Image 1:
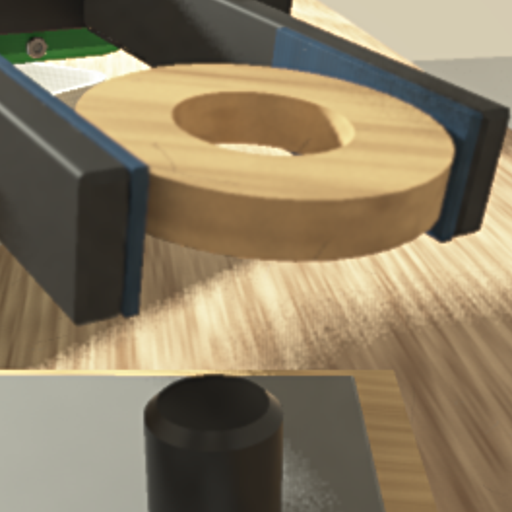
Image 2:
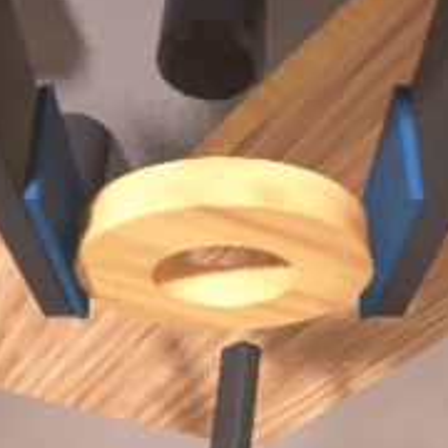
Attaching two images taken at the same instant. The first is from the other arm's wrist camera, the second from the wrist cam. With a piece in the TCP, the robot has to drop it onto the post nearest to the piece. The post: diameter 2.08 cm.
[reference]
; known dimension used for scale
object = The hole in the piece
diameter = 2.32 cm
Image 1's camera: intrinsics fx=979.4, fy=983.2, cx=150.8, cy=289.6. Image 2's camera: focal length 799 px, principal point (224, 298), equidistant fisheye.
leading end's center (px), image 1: (255, 177)
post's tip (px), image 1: (212, 401)
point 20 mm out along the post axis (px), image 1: (210, 275)
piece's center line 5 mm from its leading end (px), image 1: (259, 140)
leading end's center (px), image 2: (223, 235)
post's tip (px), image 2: (210, 69)
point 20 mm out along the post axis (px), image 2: (203, 148)
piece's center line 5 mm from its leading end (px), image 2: (223, 262)
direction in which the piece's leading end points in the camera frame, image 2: [0.00, -0.92, 0.39]
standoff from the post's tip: 3.5 cm
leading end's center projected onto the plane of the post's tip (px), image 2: (231, 88)
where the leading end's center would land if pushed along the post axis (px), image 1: (254, 407)
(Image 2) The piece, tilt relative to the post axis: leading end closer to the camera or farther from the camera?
closer
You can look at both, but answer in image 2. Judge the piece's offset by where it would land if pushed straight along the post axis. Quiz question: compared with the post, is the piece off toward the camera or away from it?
Away from it
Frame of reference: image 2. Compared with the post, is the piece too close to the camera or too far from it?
Too far
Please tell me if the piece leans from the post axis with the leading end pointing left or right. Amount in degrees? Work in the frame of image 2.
left, 2.8°
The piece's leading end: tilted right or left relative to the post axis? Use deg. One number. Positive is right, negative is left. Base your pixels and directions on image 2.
-2.8
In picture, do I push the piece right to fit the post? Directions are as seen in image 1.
No
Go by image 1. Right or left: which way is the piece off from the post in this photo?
It's off to the right.
